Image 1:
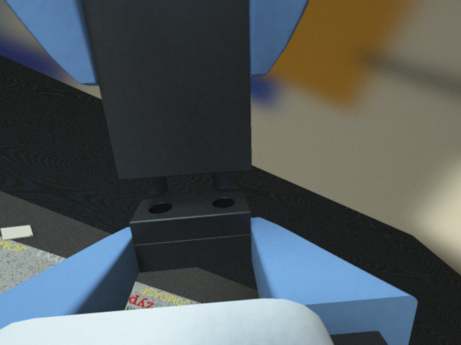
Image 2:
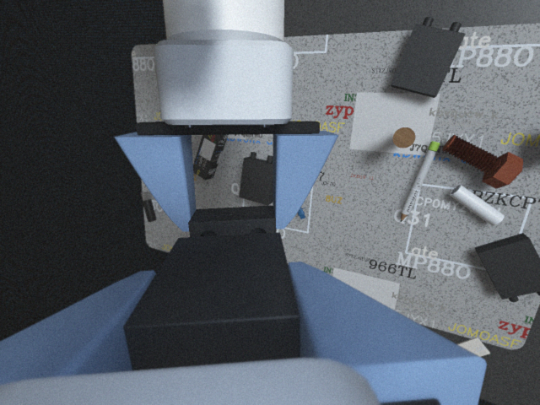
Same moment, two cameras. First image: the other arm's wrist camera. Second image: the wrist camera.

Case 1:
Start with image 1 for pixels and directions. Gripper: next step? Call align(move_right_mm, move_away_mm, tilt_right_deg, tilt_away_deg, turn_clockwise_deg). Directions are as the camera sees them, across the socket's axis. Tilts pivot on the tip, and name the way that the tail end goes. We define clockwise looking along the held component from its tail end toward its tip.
align(-0.1, 0.4, 0, 0, 0)
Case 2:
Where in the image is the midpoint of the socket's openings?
[192, 205]
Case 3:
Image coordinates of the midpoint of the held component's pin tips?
[190, 189]
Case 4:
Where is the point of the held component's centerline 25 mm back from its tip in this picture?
[184, 128]
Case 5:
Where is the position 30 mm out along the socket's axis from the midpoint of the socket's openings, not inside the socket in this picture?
[183, 134]
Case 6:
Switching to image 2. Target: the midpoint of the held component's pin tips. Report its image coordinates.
[232, 243]
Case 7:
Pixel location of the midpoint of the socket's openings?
[233, 238]
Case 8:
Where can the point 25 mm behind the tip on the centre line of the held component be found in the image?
[228, 267]
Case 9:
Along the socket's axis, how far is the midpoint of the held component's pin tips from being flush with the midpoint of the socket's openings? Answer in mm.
7 mm
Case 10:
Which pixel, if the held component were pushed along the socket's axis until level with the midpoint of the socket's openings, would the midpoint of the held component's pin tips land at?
[233, 237]
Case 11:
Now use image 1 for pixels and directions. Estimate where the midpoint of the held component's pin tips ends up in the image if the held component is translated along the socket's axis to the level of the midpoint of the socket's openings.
[192, 205]
